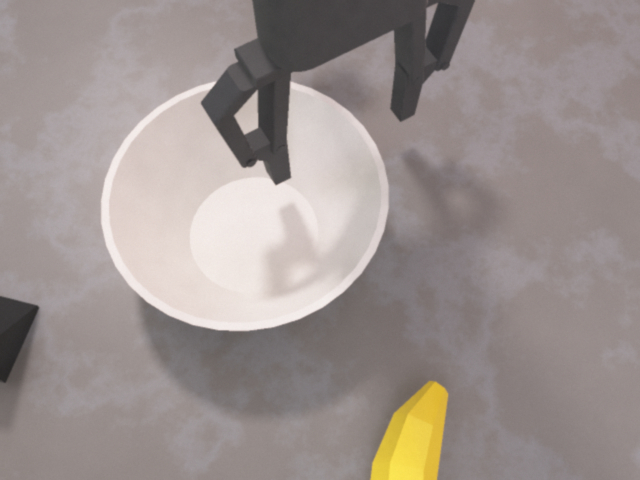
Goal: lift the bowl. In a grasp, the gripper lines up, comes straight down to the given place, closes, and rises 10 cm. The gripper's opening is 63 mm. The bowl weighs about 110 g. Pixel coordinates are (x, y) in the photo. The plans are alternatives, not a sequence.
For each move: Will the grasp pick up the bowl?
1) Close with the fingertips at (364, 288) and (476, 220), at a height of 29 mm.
No
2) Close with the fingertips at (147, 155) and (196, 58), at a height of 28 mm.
No
